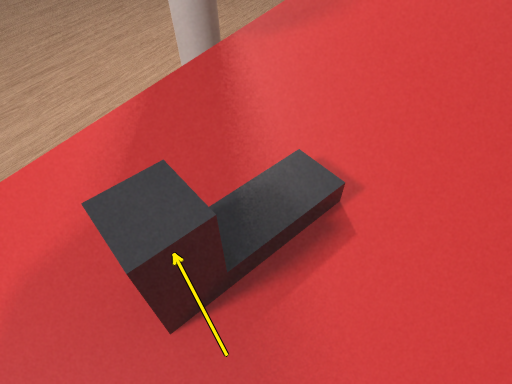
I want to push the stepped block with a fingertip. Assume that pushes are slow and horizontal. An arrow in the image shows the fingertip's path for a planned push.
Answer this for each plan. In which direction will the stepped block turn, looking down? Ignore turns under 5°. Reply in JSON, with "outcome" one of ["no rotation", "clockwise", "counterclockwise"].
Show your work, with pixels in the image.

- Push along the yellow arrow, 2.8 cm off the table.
Center of mass: (213, 233)
Path: (226, 354) to (174, 254)
Looking along the push, its line passes 2.1 cm left of the center of mass.
Pushing on the left turns it clockwise.
Answer: {"outcome": "clockwise"}
